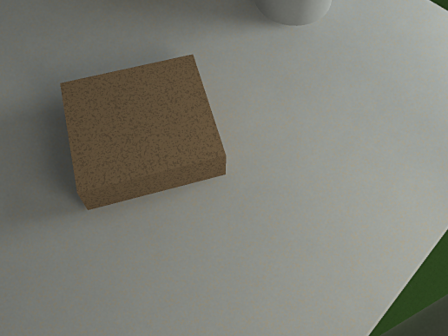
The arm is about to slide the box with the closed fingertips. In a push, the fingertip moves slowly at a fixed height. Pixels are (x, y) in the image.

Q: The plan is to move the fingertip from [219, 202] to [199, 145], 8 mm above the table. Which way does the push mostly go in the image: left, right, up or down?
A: up

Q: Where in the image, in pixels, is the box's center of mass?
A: [142, 128]

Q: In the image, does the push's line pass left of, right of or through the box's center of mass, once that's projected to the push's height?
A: Right of it

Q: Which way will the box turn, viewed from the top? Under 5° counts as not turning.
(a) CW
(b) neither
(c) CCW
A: c
